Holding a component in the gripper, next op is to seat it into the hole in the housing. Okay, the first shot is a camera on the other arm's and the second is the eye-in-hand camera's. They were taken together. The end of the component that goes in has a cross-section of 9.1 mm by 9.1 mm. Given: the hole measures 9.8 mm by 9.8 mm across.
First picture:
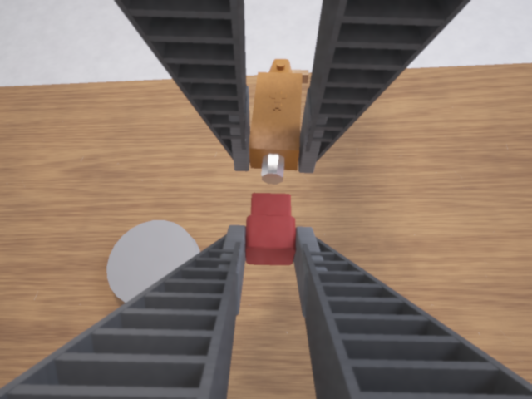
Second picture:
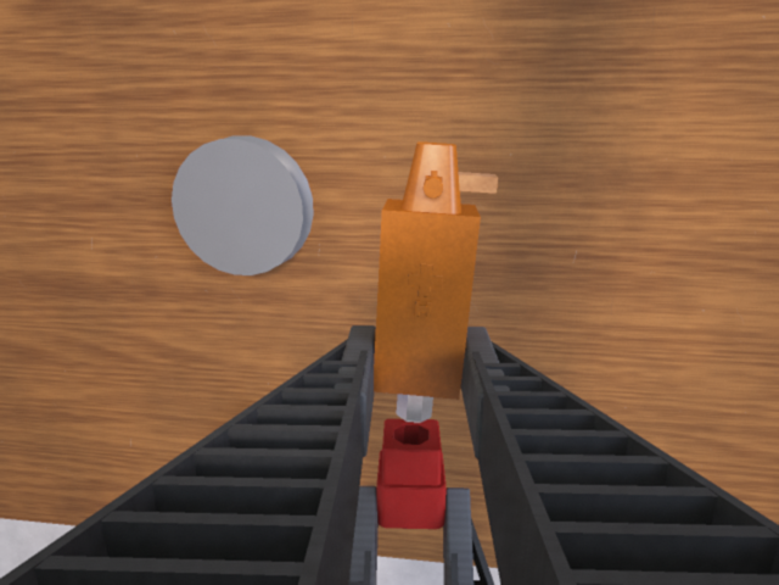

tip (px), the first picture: (272, 179)
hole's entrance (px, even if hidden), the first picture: (270, 202)
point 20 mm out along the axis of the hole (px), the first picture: (271, 163)
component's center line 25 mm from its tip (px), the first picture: (276, 131)
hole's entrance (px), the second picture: (411, 433)
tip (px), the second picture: (413, 412)
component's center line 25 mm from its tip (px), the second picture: (421, 325)
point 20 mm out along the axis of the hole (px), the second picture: (412, 367)
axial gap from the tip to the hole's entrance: 9 mm
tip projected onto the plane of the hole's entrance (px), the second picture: (413, 442)
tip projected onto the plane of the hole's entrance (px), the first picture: (272, 197)
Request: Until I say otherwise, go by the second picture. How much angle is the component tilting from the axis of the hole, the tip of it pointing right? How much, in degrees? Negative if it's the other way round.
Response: -3.3
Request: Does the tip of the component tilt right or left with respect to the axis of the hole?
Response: left
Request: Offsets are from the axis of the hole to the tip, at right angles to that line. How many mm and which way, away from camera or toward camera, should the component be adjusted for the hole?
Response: 4 mm away from the camera.
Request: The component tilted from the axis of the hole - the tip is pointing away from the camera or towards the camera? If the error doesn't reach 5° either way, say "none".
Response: none
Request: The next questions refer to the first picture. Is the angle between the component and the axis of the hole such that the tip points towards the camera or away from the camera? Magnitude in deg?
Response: 2.3° away
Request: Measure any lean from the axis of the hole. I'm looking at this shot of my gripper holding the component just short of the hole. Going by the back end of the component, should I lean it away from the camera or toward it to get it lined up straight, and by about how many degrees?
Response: Away from the camera, 2.3°
